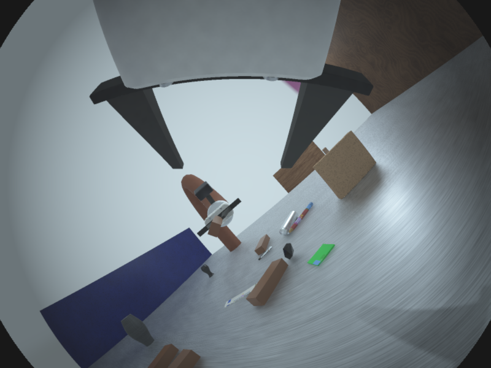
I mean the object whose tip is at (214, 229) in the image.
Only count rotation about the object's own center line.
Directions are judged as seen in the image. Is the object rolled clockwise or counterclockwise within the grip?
Counterclockwise
